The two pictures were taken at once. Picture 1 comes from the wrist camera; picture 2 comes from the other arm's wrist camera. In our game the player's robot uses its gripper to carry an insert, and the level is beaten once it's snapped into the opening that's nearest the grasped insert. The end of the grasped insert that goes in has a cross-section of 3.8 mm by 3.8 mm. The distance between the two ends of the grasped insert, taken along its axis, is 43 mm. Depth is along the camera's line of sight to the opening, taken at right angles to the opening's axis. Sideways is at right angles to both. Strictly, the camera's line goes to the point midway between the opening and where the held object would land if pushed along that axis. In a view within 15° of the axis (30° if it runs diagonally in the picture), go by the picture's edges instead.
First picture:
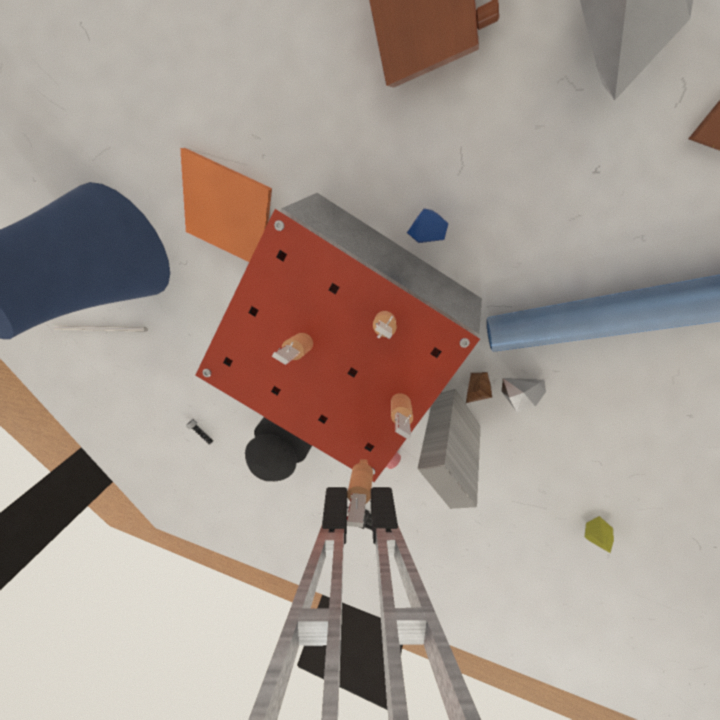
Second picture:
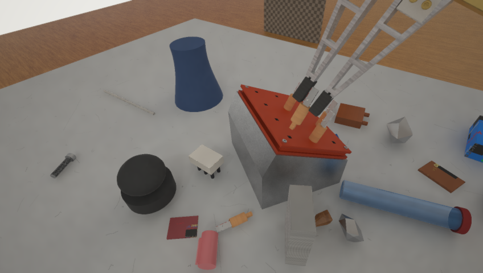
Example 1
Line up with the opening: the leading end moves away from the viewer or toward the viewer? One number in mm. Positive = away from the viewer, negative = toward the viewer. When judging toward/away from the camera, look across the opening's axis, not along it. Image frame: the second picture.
2.7
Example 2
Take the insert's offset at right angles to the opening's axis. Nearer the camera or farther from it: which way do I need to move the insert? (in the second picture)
Farther from it.
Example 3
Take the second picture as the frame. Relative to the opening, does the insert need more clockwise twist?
Yes.
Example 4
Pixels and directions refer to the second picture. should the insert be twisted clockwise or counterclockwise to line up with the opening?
clockwise
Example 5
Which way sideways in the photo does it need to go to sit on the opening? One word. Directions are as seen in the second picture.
right
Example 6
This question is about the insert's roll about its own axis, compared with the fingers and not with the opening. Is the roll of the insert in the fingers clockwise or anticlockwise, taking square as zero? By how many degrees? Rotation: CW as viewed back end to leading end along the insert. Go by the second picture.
Hard to tell from this view: somewhere between 25° clockwise and 11° anticlockwise. I'd look again from closer, or from another side.
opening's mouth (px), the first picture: (369, 447)
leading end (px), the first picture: (363, 462)
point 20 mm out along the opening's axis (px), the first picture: (366, 468)
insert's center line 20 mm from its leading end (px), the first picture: (360, 487)
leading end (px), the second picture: (291, 128)
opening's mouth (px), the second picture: (289, 137)
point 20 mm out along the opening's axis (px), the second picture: (299, 120)
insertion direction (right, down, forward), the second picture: [-0.37, 0.77, 0.52]
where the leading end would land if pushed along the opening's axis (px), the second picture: (286, 136)
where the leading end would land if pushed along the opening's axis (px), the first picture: (365, 452)
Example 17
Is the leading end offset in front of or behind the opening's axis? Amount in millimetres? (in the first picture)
3.5 mm behind
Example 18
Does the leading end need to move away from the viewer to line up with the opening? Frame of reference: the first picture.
no
